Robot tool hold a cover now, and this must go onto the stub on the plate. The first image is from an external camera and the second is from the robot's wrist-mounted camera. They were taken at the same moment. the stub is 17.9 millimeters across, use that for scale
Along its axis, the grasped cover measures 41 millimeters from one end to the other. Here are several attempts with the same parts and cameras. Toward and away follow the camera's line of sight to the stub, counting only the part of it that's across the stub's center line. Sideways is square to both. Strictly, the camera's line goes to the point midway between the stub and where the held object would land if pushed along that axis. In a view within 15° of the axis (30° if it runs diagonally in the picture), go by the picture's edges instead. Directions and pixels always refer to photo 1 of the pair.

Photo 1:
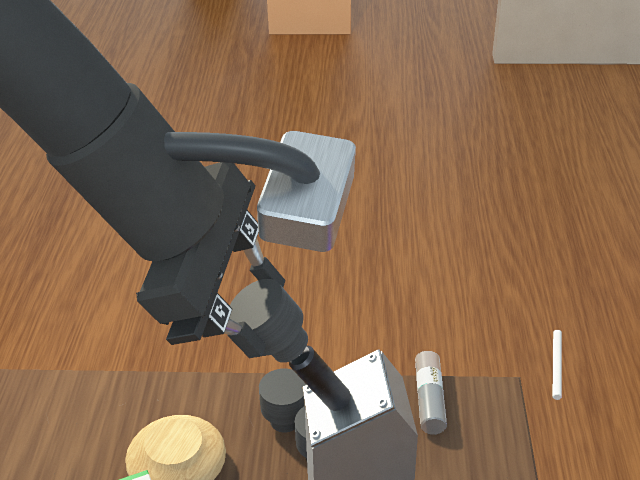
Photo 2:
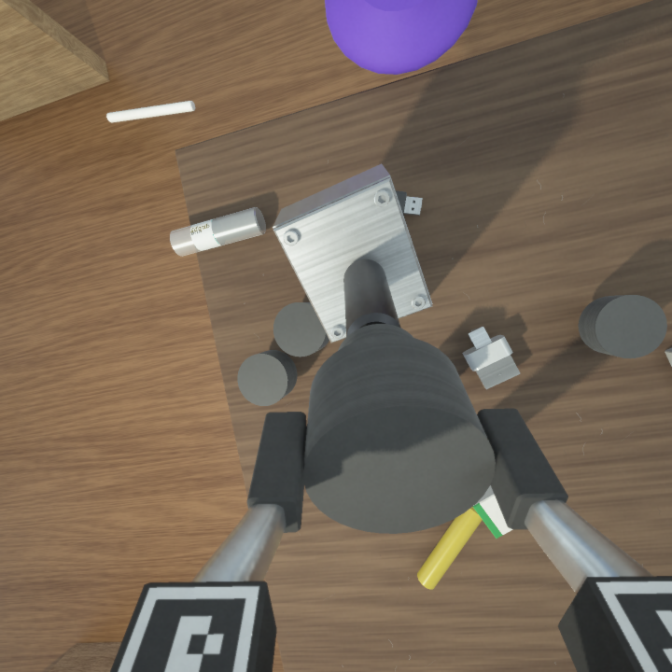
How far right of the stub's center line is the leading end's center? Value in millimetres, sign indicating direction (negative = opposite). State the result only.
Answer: 0
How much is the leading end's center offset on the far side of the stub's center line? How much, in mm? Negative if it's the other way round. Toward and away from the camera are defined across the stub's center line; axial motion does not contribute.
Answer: 0
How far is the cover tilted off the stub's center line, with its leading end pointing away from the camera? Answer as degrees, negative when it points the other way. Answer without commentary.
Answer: 0
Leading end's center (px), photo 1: (290, 345)
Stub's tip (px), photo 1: (299, 355)
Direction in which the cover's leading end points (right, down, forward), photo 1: [0.50, 0.64, 0.59]

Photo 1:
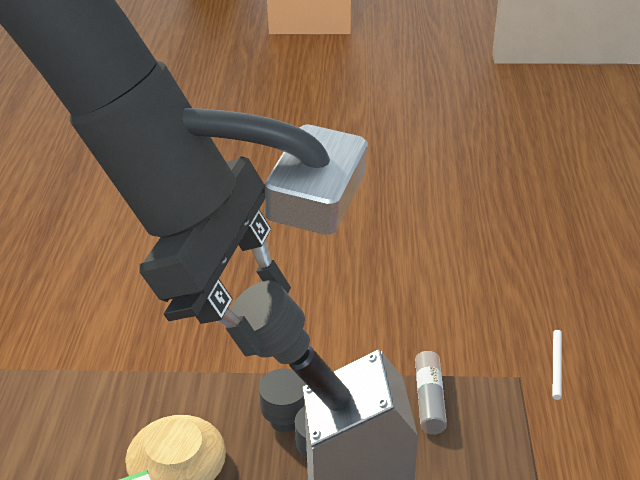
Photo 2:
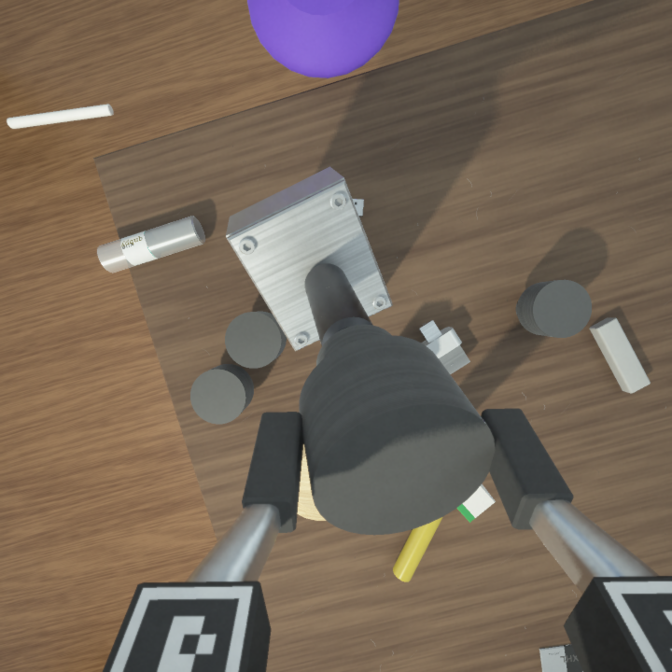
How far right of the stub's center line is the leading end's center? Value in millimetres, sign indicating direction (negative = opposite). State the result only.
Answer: 0
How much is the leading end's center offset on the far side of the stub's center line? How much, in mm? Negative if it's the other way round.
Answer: 0
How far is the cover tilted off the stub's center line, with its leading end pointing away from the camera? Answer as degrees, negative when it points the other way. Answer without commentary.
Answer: 0
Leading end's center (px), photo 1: (292, 347)
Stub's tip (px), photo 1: (299, 355)
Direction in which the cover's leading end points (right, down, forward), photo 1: [0.50, 0.64, 0.58]

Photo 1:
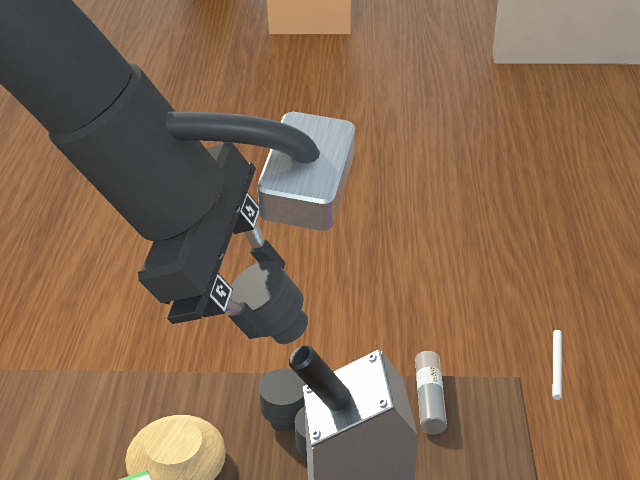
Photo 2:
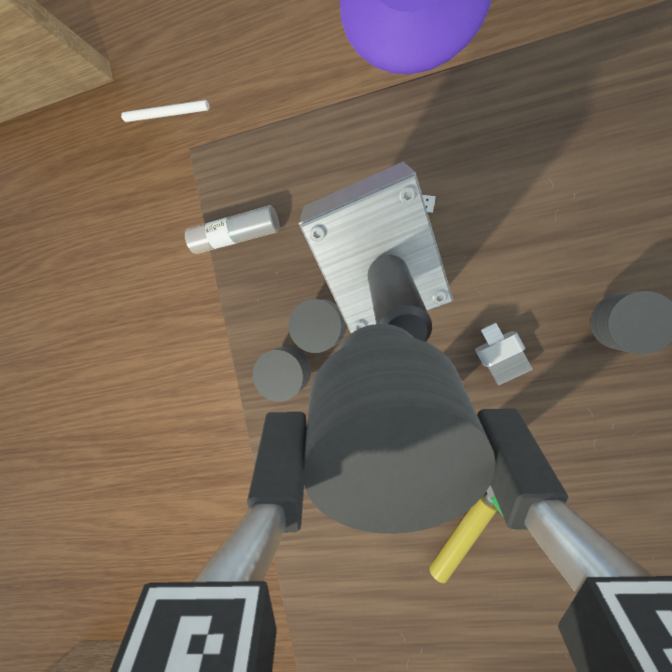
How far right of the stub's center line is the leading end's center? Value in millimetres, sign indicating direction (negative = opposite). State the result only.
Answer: 7
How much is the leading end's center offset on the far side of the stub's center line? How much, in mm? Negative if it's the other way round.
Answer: 7
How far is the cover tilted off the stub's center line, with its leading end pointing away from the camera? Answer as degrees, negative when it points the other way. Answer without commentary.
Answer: 0
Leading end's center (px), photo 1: (290, 327)
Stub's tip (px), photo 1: (299, 355)
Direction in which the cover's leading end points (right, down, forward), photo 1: [0.50, 0.64, 0.59]

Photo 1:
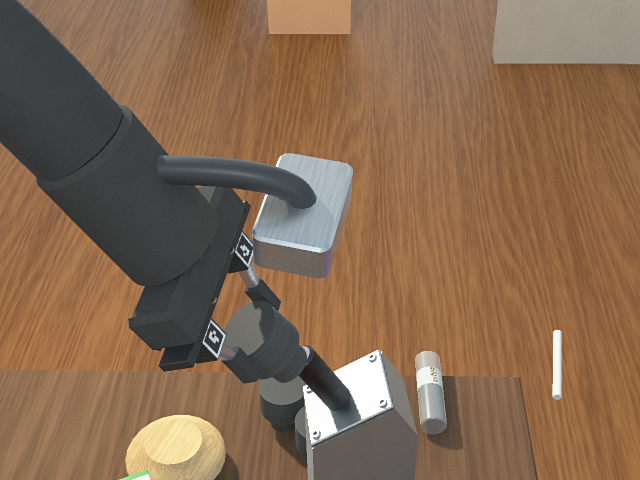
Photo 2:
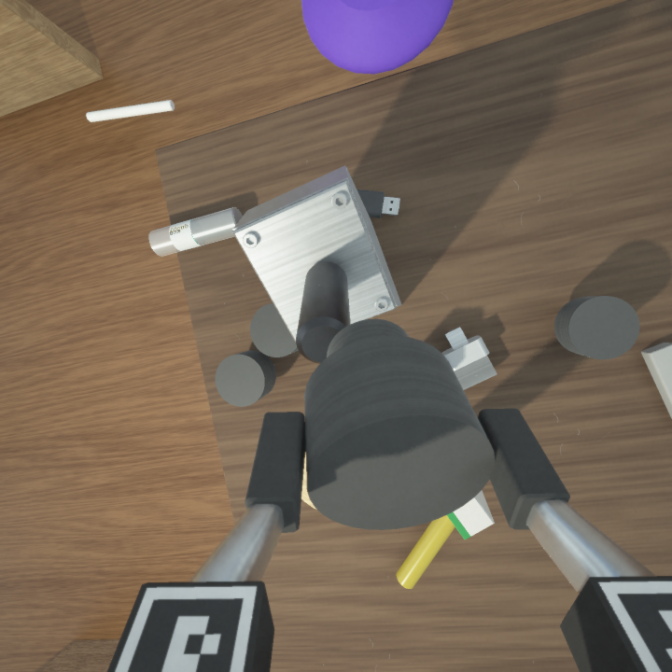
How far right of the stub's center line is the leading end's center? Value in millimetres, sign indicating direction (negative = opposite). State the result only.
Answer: -8
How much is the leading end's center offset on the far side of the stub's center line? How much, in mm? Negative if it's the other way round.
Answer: -12
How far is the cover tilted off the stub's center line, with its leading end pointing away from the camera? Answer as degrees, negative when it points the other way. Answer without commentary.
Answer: 0
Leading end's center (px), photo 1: (290, 364)
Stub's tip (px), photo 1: (299, 355)
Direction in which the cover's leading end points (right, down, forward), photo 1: [0.57, 0.56, 0.60]

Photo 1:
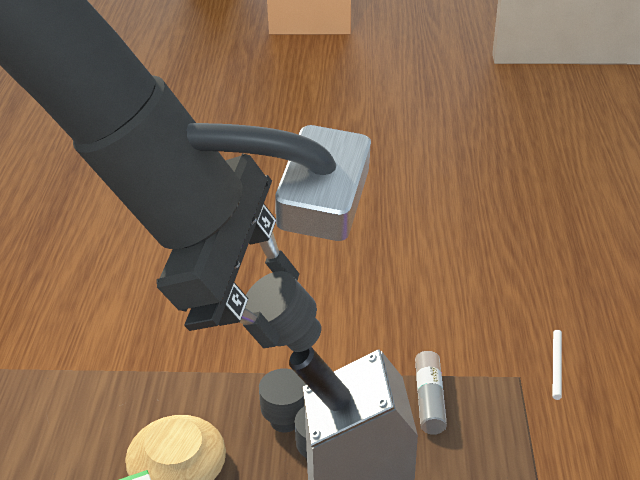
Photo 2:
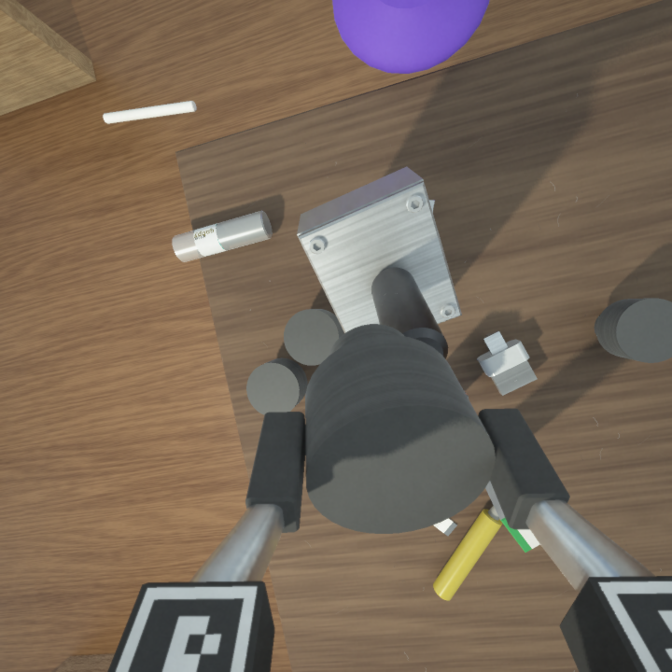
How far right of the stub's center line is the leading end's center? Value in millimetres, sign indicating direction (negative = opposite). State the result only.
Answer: 11
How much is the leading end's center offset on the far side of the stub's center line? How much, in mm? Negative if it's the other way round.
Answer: 10
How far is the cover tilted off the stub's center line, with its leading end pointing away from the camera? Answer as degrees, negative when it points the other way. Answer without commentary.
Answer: 2
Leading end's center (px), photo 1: (304, 335)
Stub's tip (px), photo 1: (299, 355)
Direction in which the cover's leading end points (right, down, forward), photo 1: [0.50, 0.61, 0.61]

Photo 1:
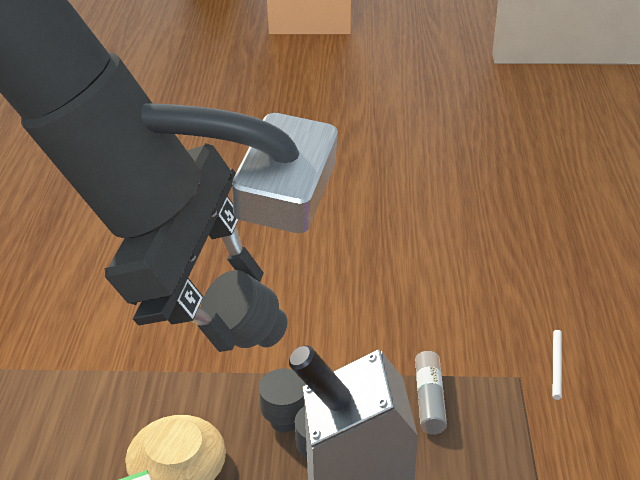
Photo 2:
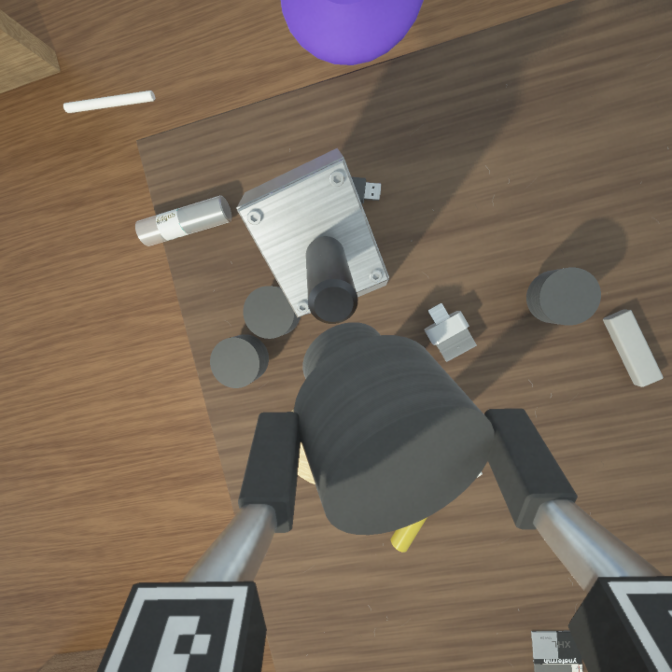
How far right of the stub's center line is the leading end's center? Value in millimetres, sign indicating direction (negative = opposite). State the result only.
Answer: -2
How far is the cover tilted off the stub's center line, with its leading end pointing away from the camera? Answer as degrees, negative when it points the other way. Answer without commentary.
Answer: 8
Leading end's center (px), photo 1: (270, 327)
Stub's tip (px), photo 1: (299, 355)
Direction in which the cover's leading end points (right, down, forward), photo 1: [0.57, 0.43, 0.70]
